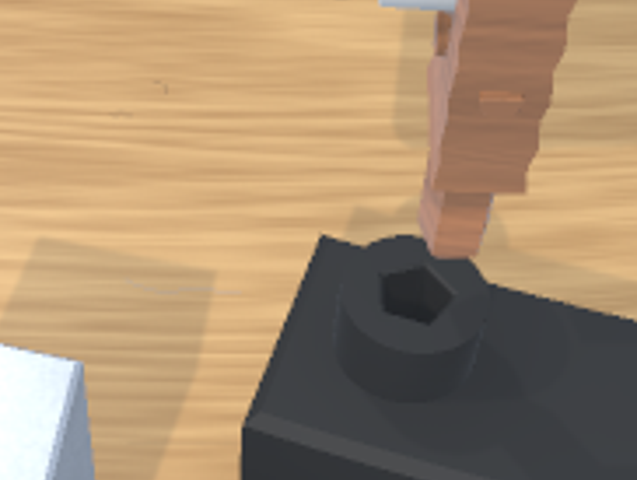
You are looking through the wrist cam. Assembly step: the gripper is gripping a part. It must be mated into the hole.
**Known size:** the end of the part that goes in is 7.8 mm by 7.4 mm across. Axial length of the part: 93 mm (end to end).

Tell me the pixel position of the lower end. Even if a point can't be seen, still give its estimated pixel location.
(452, 233)
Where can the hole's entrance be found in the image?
(415, 292)
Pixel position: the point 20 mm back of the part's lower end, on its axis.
(476, 122)
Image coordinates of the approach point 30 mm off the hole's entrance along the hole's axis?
(454, 113)
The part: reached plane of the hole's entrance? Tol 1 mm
No
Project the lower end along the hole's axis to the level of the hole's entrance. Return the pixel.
(441, 278)
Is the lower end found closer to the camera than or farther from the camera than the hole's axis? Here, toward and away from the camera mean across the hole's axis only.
Farther
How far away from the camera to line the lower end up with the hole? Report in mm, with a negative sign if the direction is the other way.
-2.8
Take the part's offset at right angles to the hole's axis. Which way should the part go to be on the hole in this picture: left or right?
left
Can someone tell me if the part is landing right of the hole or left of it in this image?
It's landing right of it.
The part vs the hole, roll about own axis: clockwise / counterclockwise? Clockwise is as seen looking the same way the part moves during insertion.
Counterclockwise
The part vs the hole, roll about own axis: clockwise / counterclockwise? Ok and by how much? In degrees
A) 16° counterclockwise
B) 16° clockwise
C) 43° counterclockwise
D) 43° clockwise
A
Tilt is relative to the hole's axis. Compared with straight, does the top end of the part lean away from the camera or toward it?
toward
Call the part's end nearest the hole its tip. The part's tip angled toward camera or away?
away
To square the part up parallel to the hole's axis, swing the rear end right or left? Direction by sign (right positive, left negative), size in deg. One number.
1
